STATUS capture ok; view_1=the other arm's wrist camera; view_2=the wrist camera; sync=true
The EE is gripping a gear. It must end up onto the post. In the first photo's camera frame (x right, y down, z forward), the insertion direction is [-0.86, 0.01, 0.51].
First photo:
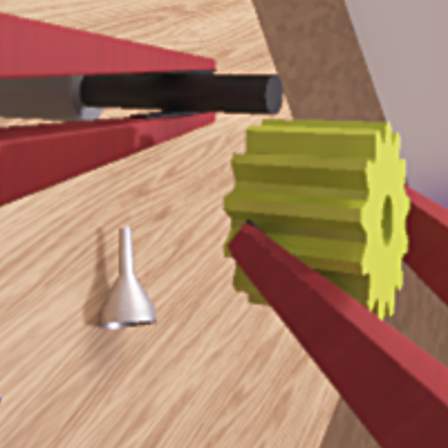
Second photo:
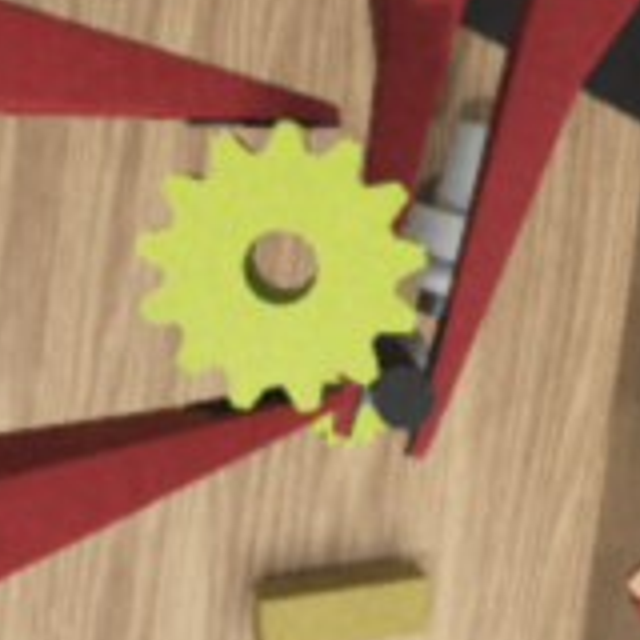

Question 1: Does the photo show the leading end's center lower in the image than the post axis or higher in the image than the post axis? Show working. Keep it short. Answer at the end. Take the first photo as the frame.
Leading end at (261, 209), post at (274, 94)
Gap along the axis ≈ 3.5 mm
Pushed straight on, it lands at (243, 206)
Its miss has a component of 113.8 px toward the bottom of the picture
Scale that way ≈ 5.49 px/mm
Offset = 113.8 / 5.49 = 20.7 mm
Answer: lower
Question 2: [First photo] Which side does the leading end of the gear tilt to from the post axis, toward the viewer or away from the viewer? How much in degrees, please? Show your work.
If it were straight, the gear would be seen about 65° from end-on
It's seen about 67° from end-on
Its tail end leans 67 - 65 = 2° away from the viewer, so its leading end points toward the viewer
Answer: toward, 2 degrees
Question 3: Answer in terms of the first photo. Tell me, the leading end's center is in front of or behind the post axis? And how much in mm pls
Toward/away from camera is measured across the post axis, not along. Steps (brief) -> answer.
Leading end at (261, 209), post at (274, 94)
Gap along the axis ≈ 3.5 mm
Pushed straight on, it lands at (243, 206)
Its miss has a component of 25.0 px toward the viewer
Scale that way ≈ 2.37 px/mm
Offset = 25.0 / 2.37 = 10.5 mm
Answer: in front, 10.5 mm
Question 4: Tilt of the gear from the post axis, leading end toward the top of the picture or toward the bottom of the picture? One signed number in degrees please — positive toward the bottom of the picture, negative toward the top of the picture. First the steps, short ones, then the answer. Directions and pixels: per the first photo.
Leading end at (261, 209)
20 mm back along its center line: (376, 219)
If it were straight, that would be at (374, 222)
The difference has a component of 2.4 px toward the top of the picture
At about 6.39 px/mm, that's 2.4 / 6.39 = 0.4 mm
Its tail end leans asin(0.4 / 20) = 1° that way, so its leading end points toward the bottom of the picture
Answer: +1
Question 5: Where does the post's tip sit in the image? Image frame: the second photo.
(403, 398)
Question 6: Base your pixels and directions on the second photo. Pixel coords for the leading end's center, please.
(287, 254)
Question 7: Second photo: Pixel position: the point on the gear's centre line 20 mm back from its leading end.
(281, 266)
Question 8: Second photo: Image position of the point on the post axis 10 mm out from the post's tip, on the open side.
(408, 409)
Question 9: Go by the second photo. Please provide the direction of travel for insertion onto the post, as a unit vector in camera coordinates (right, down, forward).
[0.01, 0.06, 1.00]
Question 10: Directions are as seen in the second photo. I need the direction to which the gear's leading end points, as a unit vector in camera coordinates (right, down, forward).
[0.01, 0.01, 1.00]
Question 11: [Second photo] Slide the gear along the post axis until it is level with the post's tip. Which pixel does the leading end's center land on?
(288, 254)
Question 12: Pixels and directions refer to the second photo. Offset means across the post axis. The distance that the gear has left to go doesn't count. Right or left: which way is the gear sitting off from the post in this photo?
left
